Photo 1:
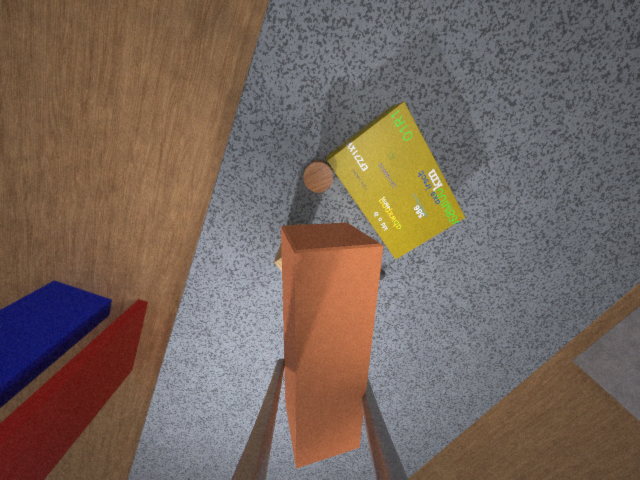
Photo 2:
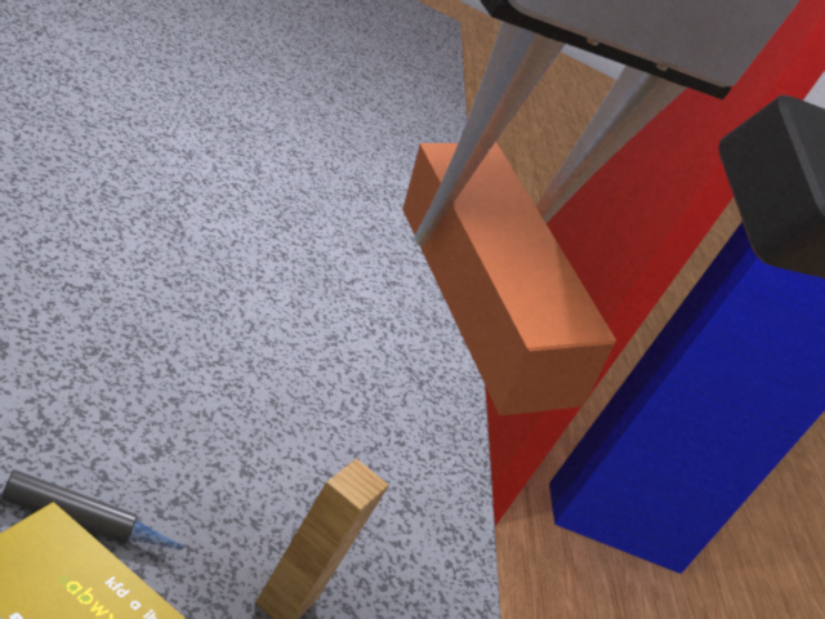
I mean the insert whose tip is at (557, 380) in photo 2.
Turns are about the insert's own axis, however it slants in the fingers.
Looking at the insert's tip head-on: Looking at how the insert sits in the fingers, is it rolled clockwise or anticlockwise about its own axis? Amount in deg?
anticlockwise, 16.5 degrees
